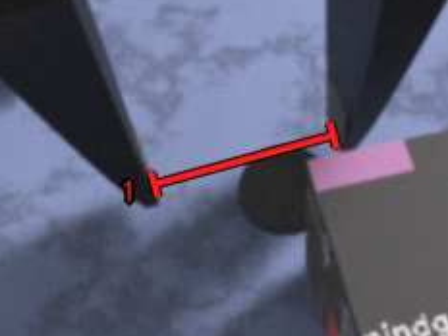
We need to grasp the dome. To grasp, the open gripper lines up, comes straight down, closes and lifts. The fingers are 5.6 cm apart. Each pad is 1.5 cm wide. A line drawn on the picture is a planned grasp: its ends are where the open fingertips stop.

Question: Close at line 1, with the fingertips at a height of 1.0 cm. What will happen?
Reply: It slips out of the fingers as they lift.
